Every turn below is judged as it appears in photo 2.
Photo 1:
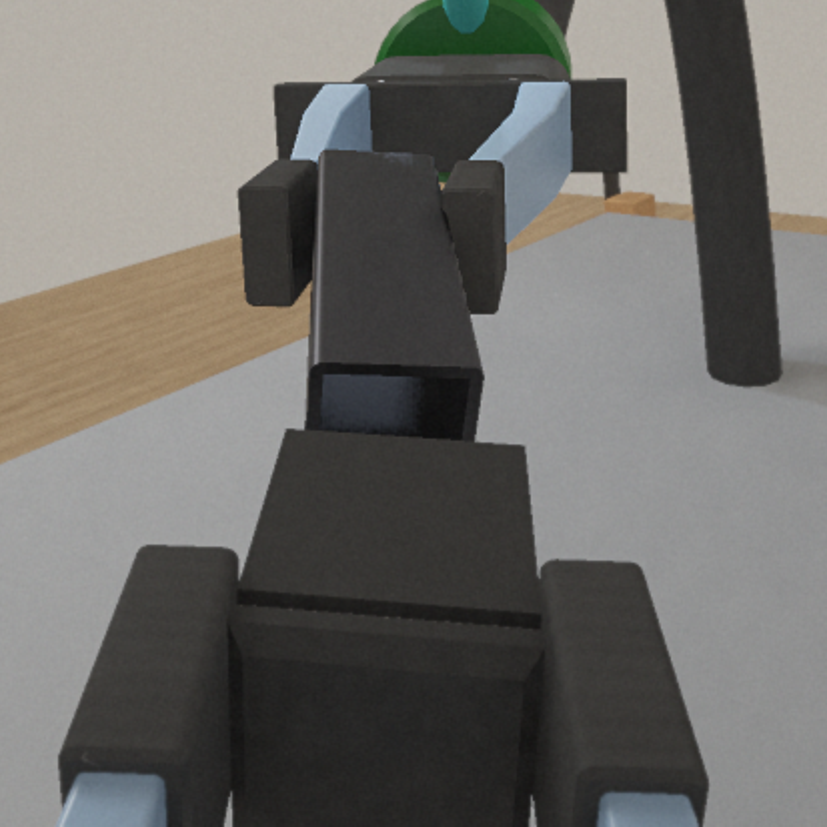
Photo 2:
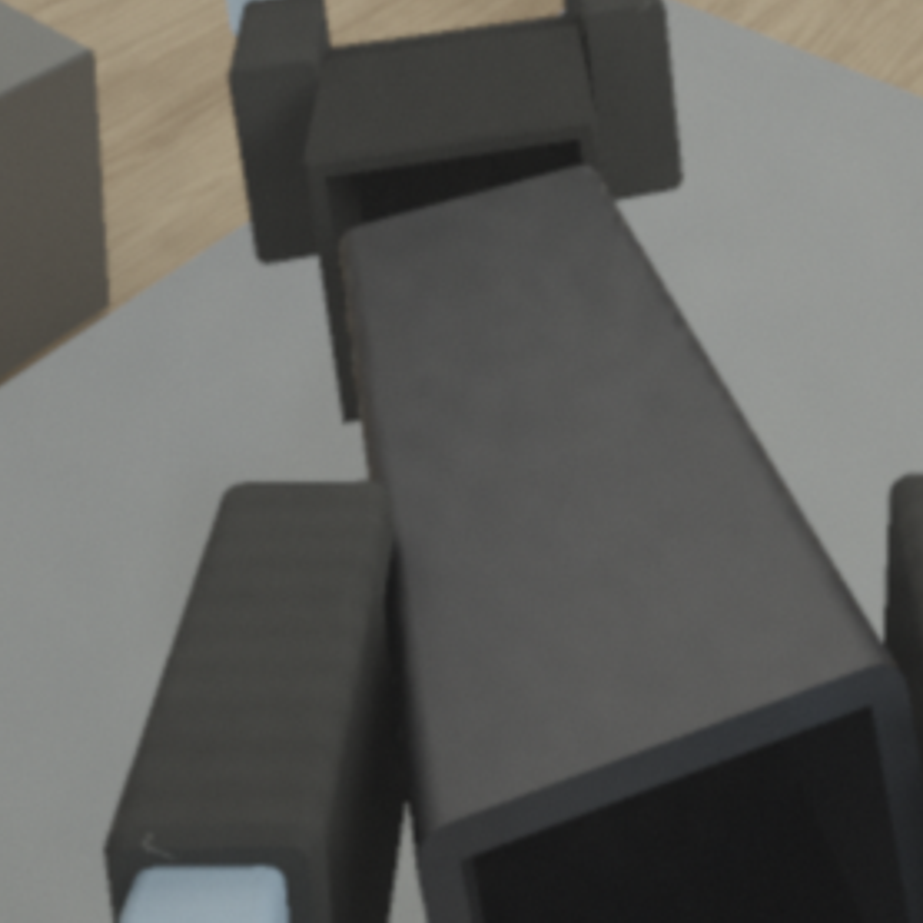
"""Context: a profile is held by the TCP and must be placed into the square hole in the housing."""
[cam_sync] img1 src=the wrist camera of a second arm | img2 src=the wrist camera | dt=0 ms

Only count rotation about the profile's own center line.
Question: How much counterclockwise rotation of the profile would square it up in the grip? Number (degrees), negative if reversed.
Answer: -10

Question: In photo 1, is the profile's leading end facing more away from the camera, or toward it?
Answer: toward
